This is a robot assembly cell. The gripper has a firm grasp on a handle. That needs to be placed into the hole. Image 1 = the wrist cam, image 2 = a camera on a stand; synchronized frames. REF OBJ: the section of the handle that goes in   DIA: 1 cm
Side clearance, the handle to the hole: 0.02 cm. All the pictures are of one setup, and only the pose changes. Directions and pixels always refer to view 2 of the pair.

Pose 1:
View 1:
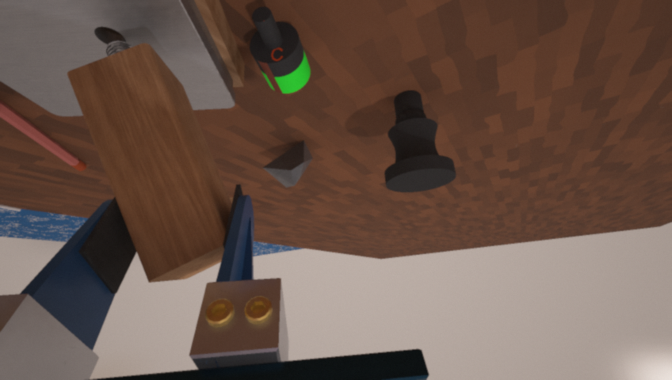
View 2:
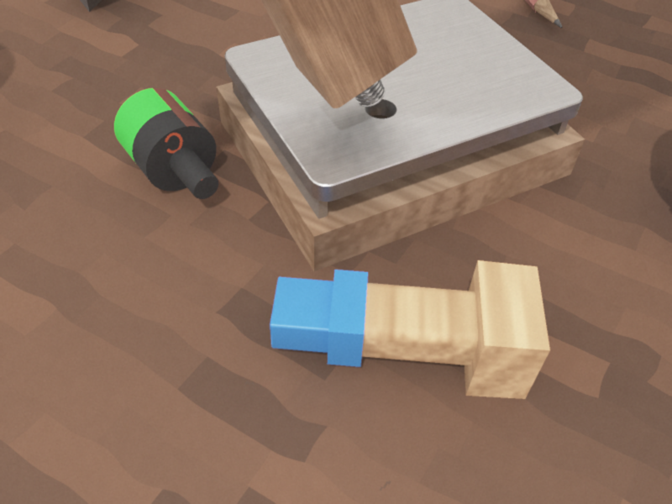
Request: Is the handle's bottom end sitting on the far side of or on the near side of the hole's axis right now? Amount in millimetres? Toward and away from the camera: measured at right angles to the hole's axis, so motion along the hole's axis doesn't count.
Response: far side, 1.0 mm
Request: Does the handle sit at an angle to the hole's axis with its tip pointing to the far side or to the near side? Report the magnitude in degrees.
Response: far side, 9°
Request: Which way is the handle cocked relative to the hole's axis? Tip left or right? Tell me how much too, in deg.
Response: right, 22°
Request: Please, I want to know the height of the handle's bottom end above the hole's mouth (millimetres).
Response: 3.9 mm

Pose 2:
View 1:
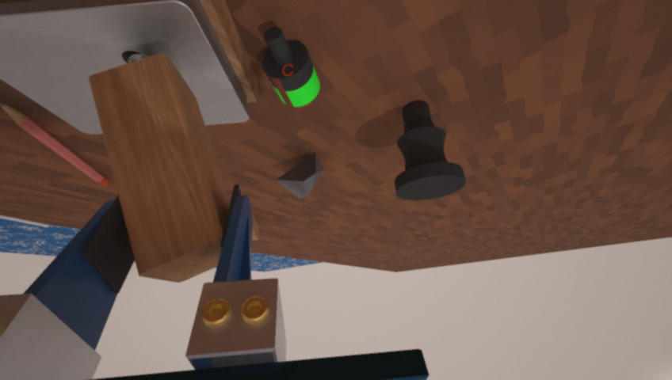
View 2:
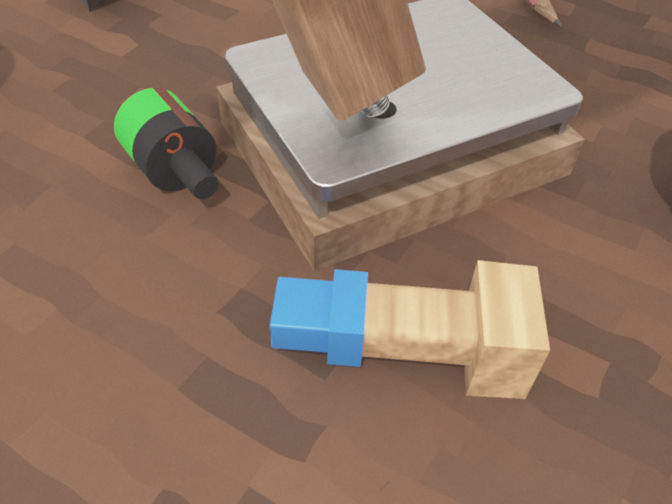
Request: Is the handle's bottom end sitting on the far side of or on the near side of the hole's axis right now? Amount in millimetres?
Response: near side, 1.1 mm
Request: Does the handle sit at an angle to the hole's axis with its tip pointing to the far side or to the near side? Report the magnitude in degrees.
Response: far side, 11°
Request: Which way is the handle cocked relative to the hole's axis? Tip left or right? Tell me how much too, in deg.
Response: right, 18°
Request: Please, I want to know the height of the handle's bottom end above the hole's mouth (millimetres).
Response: 1.8 mm

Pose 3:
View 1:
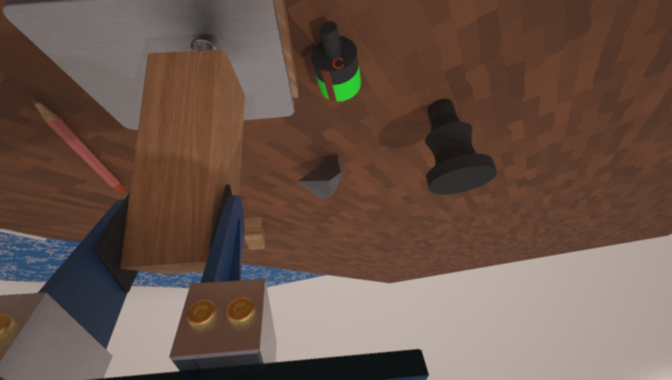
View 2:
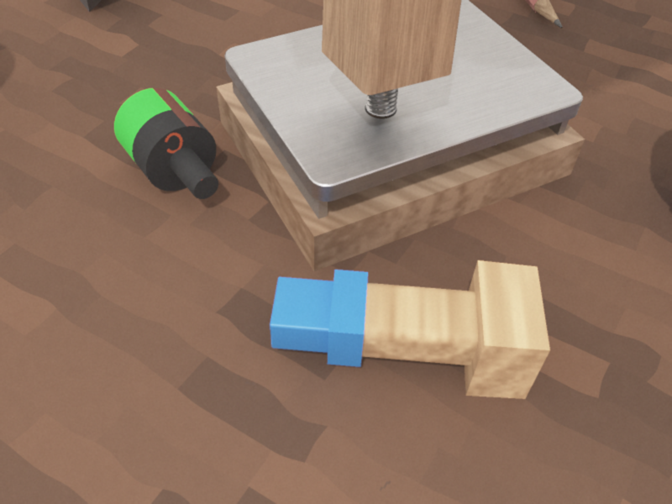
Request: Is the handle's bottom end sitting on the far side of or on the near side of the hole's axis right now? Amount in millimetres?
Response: near side, 2.7 mm
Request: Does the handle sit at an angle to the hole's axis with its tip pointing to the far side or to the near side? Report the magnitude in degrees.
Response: near side, 5°
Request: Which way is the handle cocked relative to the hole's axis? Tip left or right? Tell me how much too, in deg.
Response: 0°
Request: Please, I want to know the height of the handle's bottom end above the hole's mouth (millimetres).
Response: 2.2 mm

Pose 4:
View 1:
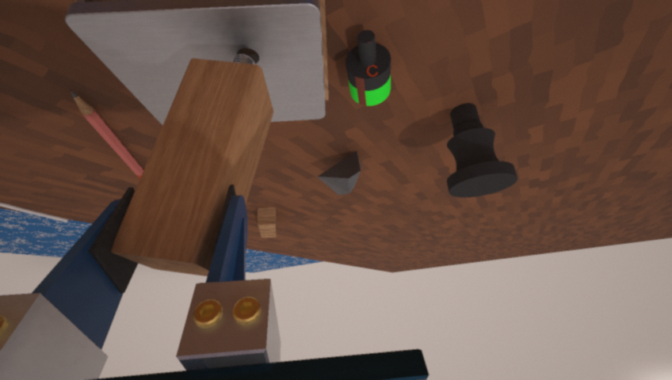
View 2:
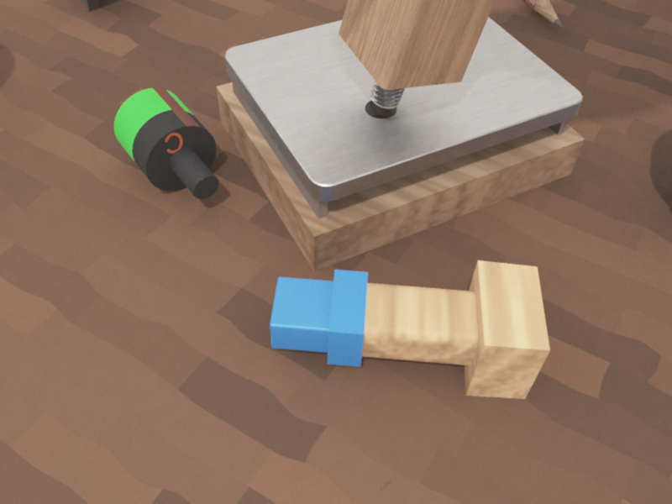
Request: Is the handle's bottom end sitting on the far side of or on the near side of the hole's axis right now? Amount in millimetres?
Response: far side, 1.4 mm
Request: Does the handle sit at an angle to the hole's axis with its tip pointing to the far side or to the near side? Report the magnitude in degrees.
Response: near side, 3°
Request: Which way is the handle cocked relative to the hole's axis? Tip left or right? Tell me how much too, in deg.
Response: left, 12°
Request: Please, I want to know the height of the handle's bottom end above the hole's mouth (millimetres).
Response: 2.5 mm

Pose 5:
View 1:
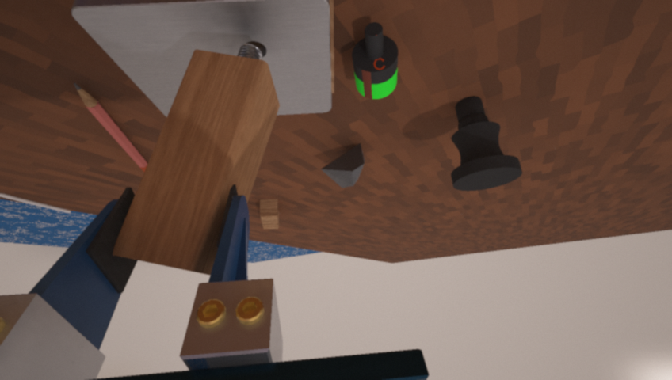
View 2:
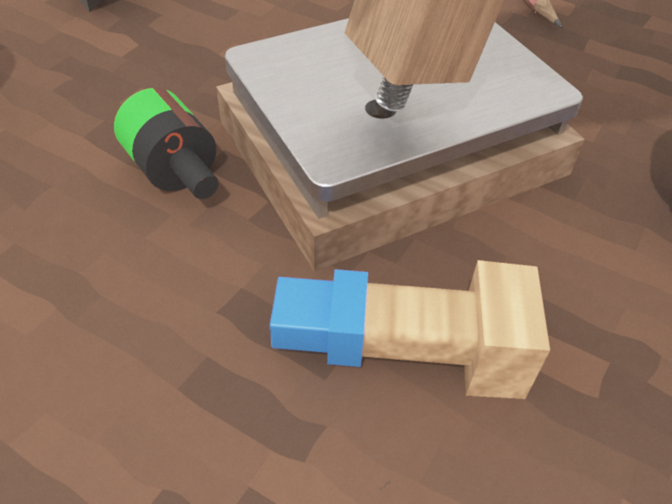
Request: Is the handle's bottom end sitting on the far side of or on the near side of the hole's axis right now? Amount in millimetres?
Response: near side, 3.1 mm
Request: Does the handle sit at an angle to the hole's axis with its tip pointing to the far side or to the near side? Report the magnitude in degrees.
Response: near side, 8°
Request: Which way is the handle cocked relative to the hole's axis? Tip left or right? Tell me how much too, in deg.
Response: left, 13°
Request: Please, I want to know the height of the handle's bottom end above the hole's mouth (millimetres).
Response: 4.9 mm
